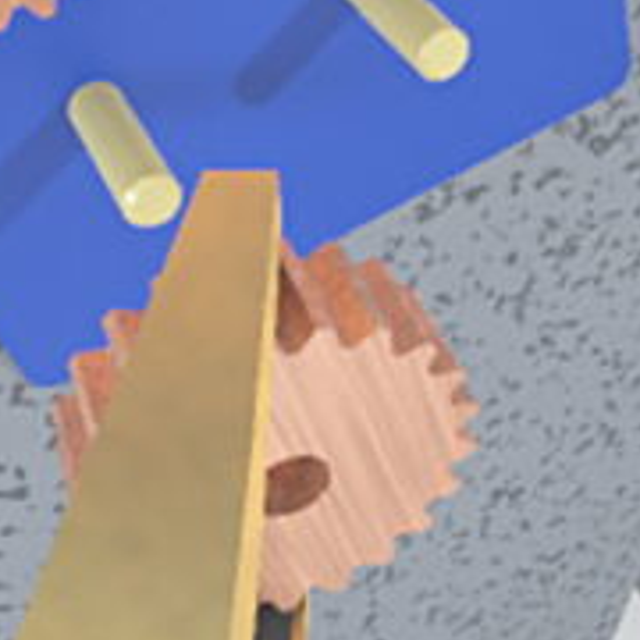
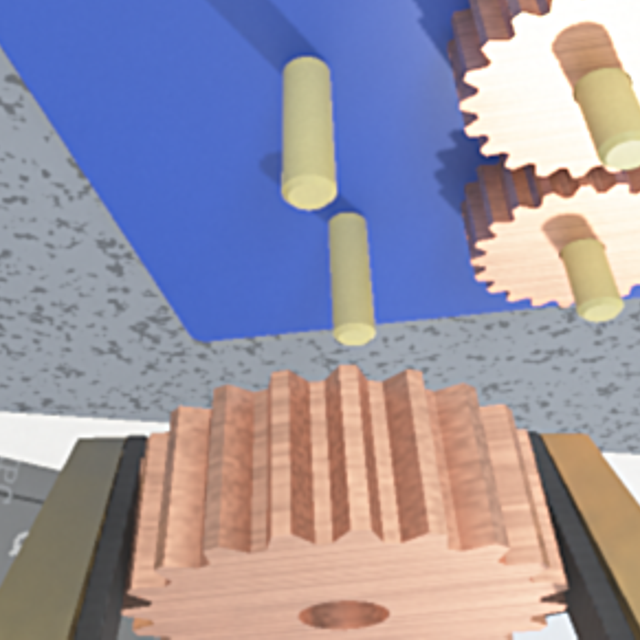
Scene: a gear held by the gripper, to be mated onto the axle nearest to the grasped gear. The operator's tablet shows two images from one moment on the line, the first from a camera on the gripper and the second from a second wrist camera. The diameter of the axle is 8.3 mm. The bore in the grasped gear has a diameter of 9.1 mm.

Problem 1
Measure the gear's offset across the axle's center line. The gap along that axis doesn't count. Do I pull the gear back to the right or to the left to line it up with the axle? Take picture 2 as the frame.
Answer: left
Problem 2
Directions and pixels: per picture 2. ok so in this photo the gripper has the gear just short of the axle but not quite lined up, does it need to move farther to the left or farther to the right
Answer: farther to the left
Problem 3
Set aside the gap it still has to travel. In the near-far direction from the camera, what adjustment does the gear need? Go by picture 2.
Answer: Move it farther from the camera.
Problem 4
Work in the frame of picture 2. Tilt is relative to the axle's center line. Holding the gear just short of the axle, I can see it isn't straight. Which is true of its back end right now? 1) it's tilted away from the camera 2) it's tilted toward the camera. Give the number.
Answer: 2
